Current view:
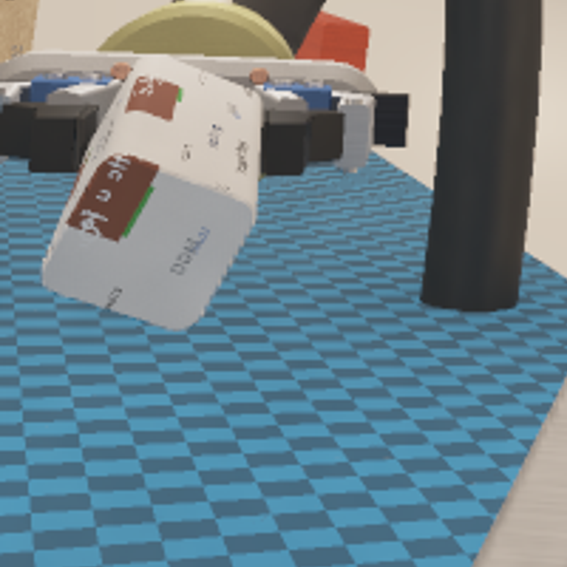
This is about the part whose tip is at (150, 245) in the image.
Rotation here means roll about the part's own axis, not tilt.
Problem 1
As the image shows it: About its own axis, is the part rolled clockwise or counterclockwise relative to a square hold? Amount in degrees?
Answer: Clockwise, 23 degrees
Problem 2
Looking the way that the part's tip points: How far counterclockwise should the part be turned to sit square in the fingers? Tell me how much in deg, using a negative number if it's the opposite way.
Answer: -23
